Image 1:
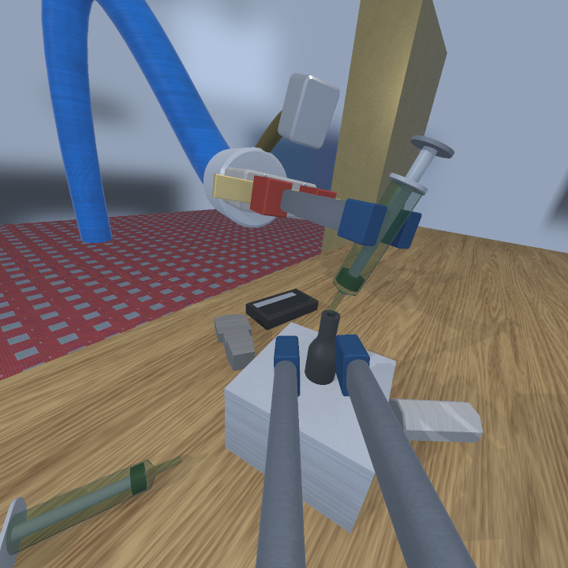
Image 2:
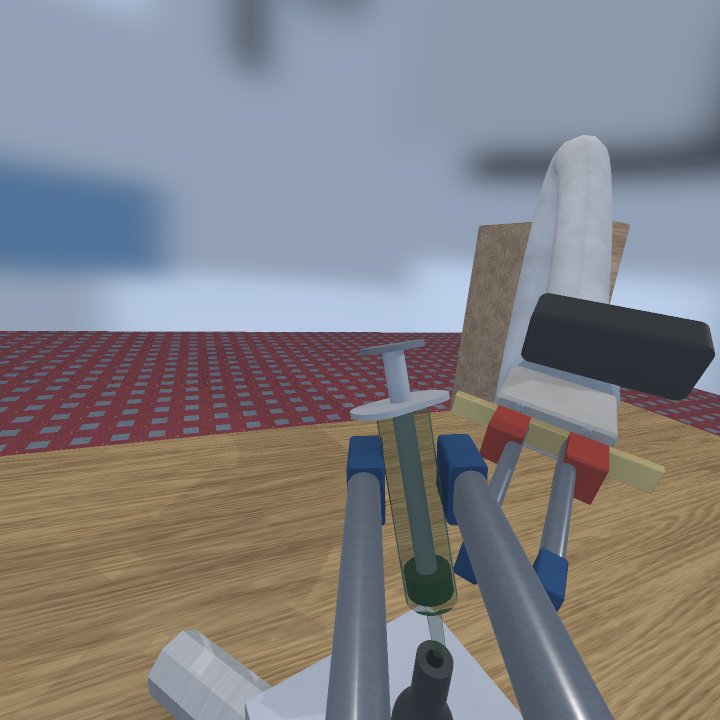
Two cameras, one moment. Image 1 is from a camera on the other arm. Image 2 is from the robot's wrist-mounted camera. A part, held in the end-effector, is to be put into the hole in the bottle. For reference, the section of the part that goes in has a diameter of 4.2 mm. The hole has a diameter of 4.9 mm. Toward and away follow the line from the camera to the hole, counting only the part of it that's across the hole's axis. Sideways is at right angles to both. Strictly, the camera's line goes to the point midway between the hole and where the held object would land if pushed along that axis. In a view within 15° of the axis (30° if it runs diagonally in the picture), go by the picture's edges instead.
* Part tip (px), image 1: [330, 311]
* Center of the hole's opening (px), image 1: [331, 314]
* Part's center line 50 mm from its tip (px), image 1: [382, 226]
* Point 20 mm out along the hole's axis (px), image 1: [337, 281]
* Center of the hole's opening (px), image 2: [434, 658]
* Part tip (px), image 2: [440, 652]
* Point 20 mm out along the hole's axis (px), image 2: [445, 600]
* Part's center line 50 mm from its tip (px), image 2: [412, 475]
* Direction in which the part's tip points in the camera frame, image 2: [0.16, 0.99, 0.06]
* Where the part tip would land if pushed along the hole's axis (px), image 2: [439, 658]
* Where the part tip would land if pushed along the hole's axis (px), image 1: [329, 315]
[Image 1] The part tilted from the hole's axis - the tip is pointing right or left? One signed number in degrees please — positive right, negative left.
-18.2
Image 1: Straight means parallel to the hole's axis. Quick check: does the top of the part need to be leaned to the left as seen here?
Yes.
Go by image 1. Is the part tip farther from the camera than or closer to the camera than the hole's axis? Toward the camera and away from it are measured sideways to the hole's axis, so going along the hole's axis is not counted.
Closer
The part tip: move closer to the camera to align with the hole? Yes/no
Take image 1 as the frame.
No
